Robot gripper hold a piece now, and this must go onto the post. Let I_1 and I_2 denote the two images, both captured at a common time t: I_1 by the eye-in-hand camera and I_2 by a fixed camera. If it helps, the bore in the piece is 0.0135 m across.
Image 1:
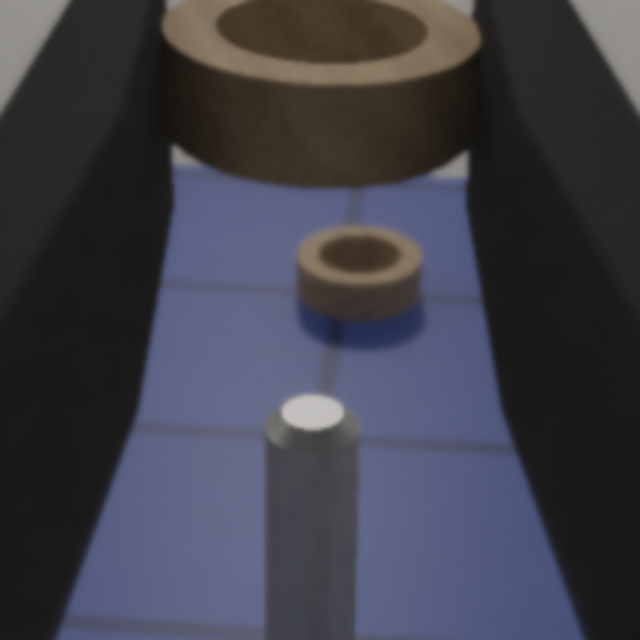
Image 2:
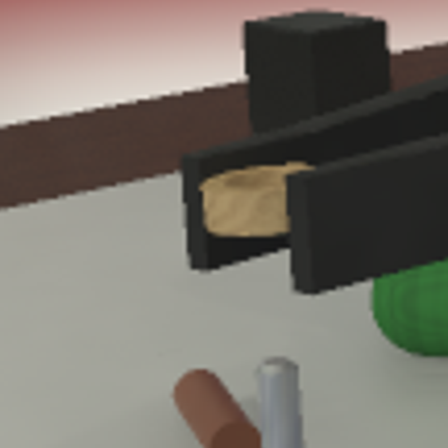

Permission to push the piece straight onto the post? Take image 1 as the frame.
Yes. It's lined up and straight, so push it straight on.
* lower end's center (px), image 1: [317, 126]
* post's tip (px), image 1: [312, 411]
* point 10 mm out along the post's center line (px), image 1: [313, 285]
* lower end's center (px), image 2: [271, 221]
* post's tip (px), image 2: [275, 360]
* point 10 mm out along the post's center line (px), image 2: [270, 300]
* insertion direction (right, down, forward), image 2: [0.05, 0.96, 0.26]
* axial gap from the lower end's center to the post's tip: 22.4 mm
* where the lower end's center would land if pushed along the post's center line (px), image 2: [282, 358]
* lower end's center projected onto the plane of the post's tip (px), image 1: [314, 424]

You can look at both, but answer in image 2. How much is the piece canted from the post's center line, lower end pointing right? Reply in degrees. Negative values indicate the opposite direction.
2
